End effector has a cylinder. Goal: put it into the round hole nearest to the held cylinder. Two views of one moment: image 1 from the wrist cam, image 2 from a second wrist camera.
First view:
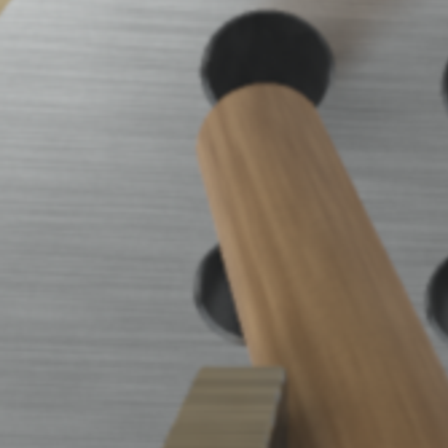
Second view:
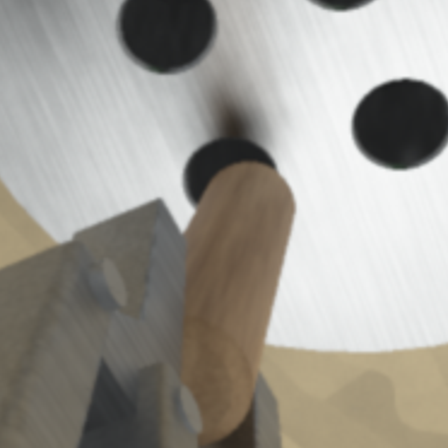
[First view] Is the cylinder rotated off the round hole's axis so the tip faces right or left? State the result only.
Left

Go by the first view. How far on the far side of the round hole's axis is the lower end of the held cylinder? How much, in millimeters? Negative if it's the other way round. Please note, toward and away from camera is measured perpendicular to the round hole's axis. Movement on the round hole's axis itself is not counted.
3.7

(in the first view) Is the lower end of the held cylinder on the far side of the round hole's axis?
Yes
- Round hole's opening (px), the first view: x=268, y=73
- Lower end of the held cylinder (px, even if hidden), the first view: x=258, y=138
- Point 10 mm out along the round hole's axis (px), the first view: x=261, y=102
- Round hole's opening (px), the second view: x=230, y=181
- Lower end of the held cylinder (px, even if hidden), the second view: x=250, y=204
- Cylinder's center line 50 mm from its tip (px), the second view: x=217, y=290
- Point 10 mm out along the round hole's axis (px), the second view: x=229, y=205
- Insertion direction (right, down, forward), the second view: [0.16, -0.43, 0.89]
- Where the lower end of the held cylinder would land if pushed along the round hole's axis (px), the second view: x=250, y=174
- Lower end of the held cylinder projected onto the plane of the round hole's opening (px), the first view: x=267, y=100

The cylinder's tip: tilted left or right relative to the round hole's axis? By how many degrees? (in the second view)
Right, 5°
